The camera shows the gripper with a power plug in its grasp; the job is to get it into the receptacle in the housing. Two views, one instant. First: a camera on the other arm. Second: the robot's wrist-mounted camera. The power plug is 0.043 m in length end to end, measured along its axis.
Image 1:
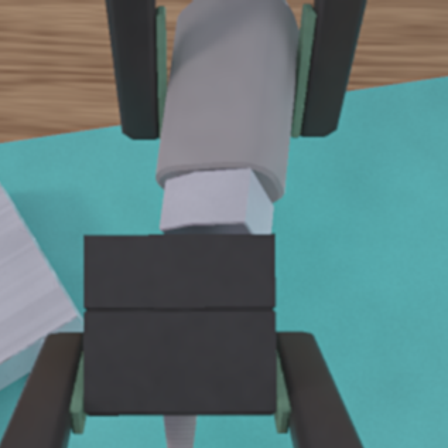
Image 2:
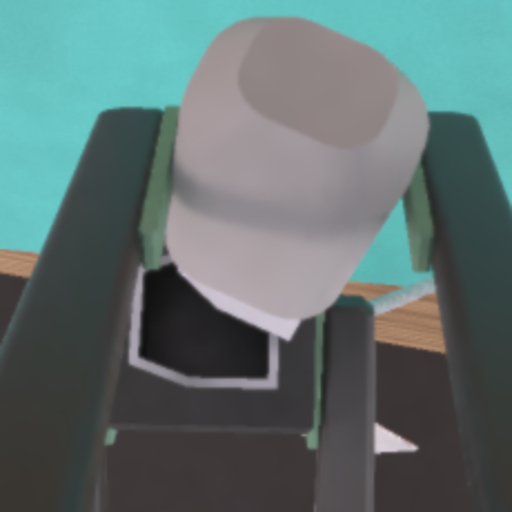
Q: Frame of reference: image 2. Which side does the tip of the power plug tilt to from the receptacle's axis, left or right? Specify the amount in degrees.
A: 7.4 degrees left
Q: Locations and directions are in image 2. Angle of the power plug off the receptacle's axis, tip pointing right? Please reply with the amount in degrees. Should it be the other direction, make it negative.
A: -7.4
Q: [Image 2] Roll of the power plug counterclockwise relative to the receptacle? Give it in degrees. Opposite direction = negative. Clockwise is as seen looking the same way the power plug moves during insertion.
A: -22.3
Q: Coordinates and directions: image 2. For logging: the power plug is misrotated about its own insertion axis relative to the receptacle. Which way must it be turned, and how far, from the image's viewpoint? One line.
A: counterclockwise 22.3 degrees
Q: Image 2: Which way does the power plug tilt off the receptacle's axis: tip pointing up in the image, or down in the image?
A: Down
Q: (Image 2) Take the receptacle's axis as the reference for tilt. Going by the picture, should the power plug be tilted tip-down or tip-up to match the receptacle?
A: tip-up
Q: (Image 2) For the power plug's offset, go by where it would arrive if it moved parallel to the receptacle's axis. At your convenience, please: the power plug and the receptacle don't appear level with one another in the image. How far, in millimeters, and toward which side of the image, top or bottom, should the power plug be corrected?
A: Toward the bottom, 5.9 mm
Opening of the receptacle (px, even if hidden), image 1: [179, 250]
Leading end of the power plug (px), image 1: [213, 240]
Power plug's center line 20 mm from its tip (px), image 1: [226, 125]
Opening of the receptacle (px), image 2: [205, 315]
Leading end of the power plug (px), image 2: [253, 261]
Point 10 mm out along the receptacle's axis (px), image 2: [200, 303]
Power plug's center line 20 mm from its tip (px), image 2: [277, 194]
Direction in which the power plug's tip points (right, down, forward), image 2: [-0.15, 0.42, 0.89]
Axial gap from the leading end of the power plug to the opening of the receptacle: 2.6 mm
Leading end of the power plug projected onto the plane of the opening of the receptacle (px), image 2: [253, 265]
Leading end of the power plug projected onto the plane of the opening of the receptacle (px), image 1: [213, 257]
